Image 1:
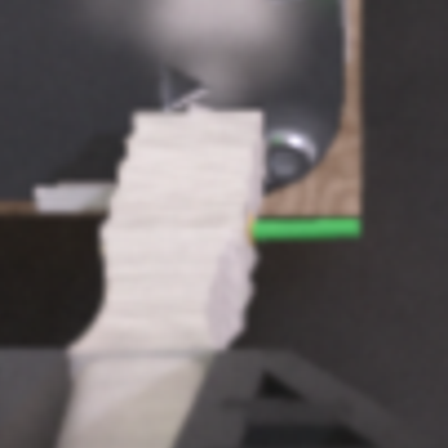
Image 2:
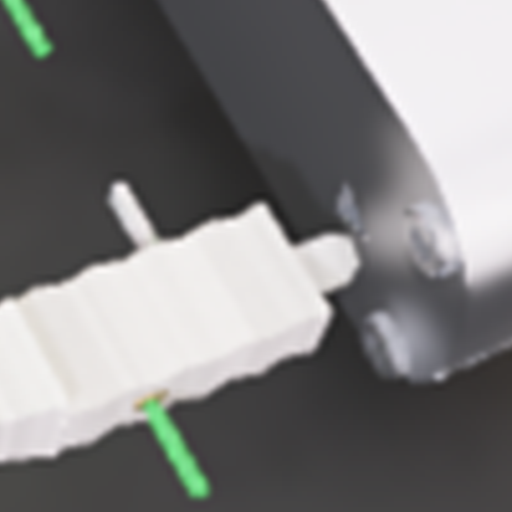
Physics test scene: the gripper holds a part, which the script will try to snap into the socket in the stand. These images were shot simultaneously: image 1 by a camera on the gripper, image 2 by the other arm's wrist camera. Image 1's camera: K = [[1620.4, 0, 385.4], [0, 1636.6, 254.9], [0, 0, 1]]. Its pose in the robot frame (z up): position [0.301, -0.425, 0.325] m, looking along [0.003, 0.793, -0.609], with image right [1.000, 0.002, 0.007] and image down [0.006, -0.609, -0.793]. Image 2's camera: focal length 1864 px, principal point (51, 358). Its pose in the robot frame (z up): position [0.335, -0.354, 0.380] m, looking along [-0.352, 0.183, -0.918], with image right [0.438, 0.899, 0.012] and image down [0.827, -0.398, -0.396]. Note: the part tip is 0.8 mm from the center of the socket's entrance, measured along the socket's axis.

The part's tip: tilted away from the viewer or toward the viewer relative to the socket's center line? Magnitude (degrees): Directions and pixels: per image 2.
7.2° away
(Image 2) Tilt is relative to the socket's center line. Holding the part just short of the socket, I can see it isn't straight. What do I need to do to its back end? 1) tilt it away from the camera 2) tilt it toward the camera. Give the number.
1
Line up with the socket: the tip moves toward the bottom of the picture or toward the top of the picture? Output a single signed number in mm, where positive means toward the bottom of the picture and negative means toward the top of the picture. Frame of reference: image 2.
-3
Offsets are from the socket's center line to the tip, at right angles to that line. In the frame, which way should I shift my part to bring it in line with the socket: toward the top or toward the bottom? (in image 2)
top
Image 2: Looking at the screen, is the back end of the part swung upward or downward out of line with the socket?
upward
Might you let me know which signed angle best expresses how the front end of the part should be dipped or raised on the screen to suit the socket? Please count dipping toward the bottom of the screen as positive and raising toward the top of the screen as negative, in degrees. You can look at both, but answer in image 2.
-2.2°
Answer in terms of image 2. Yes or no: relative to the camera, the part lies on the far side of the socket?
Yes
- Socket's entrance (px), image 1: (179, 86)
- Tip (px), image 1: (207, 115)
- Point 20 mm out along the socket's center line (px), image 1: (153, 221)
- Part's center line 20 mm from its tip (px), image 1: (184, 224)
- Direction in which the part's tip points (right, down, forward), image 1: [-0.01, -0.50, 0.87]
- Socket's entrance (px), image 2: (349, 210)
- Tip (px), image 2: (350, 252)
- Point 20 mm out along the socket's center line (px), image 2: (123, 309)
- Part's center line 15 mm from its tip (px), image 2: (187, 316)
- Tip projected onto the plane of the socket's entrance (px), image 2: (359, 248)
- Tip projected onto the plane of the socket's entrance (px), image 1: (207, 110)
